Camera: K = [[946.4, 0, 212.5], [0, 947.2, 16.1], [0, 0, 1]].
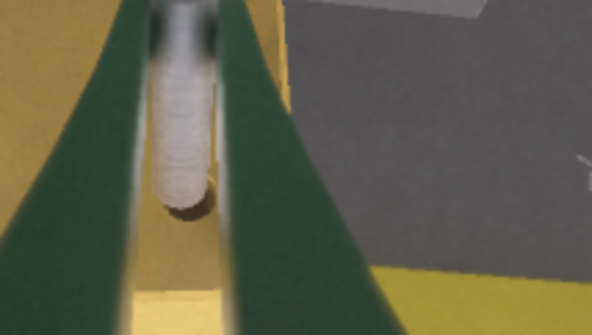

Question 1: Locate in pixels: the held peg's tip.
(180, 184)
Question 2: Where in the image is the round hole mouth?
(190, 195)
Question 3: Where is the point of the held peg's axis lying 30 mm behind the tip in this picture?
(183, 20)
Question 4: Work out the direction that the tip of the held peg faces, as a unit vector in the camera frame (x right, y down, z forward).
[-0.04, 0.64, 0.77]
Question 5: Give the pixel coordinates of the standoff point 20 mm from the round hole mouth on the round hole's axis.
(176, 106)
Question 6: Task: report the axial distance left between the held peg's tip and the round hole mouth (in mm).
9.4 mm
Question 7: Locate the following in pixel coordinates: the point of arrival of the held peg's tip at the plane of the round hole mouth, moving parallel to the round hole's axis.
(186, 222)
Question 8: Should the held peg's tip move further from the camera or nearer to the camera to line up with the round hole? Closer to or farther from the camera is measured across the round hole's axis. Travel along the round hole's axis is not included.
Further
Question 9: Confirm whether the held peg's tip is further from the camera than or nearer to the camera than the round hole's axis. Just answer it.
Nearer
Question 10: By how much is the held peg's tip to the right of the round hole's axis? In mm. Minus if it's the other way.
-1.0
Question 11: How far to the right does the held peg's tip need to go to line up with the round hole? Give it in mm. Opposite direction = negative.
+1.0
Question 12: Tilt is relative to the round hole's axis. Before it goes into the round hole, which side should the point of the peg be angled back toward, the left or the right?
It should be angled back toward the right.
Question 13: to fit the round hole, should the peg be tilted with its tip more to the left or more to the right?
right
